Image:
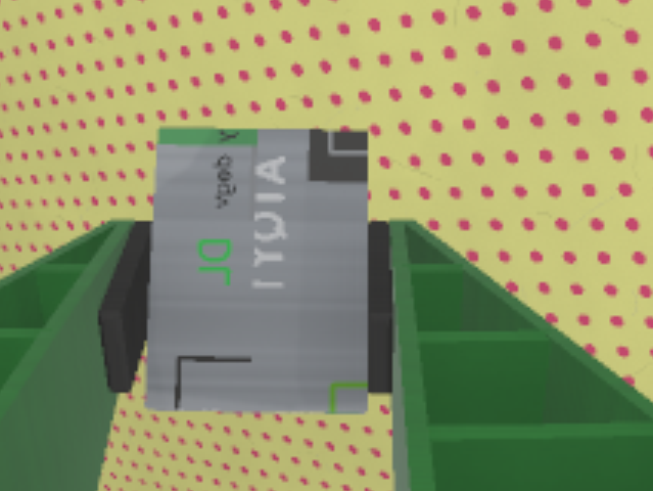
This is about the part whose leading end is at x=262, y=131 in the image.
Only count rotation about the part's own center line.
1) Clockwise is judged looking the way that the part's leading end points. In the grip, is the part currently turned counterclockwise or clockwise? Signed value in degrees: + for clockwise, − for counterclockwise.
3
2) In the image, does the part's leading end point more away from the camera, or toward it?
Away
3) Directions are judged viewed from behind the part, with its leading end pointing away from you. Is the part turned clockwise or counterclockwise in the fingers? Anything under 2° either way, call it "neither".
Clockwise
